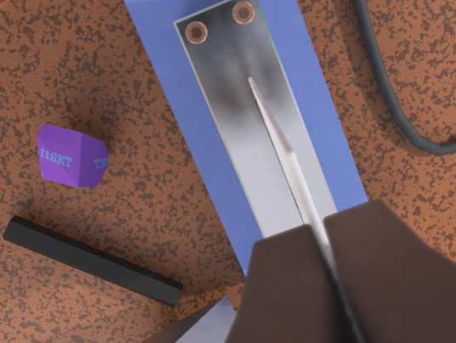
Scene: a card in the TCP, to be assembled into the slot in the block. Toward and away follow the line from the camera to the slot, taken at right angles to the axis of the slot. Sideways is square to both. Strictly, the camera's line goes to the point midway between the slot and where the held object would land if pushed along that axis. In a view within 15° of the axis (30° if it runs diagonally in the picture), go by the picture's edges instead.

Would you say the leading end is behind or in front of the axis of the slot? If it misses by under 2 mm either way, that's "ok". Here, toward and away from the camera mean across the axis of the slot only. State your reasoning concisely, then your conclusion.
Leading end at (285, 170), slot at (288, 177)
Gap along the axis ≈ 32.4 mm
Pushed straight in, it lands at (274, 145)
Its miss has a component of 35.1 px toward the viewer
Scale that way ≈ 2.97 px/mm
Offset = 35.1 / 2.97 = 11.8 mm
Answer: In front

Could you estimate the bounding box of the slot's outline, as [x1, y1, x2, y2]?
[255, 100, 318, 248]

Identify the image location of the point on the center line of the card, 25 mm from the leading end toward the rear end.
(298, 198)

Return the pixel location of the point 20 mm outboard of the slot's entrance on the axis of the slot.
(296, 195)

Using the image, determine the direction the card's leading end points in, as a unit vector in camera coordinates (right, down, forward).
[-0.05, -0.28, 0.96]

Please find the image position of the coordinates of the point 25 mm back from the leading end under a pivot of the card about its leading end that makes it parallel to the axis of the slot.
(298, 198)

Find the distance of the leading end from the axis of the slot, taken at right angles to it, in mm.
11.8
